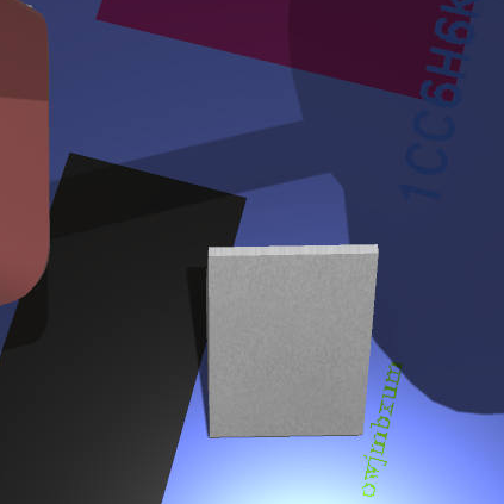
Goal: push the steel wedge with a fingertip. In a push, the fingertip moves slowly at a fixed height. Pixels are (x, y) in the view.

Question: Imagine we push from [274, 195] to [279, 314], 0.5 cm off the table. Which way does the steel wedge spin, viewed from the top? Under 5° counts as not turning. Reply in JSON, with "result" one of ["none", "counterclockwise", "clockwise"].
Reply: {"result": "none"}
